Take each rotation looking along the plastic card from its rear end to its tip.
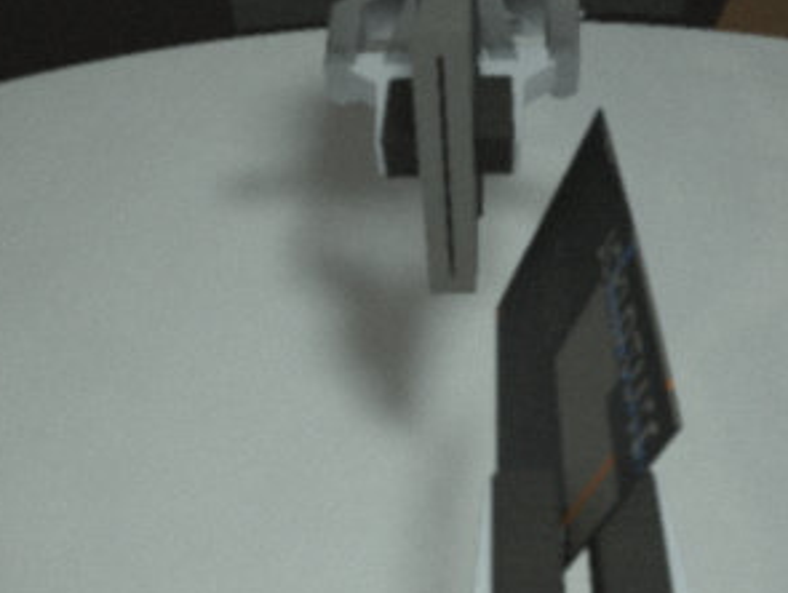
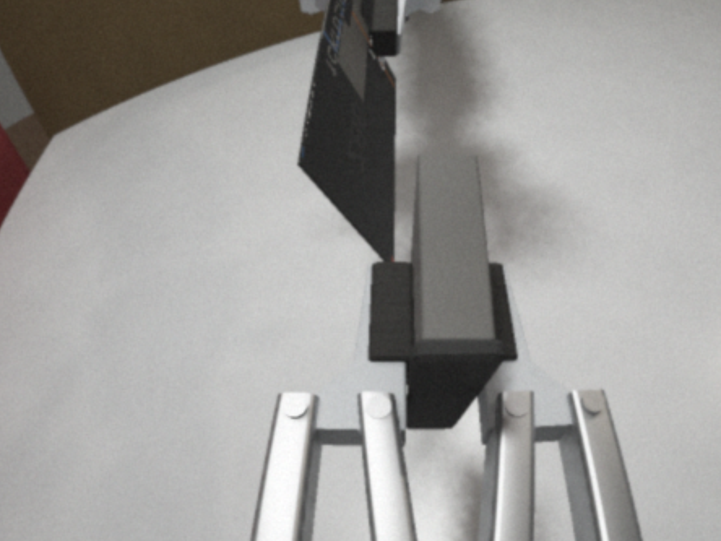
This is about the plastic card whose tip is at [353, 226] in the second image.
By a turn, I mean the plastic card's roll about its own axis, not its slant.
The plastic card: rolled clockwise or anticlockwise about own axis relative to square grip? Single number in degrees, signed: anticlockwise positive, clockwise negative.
-22
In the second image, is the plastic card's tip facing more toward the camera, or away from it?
toward
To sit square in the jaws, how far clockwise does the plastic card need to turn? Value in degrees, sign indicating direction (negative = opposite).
-22
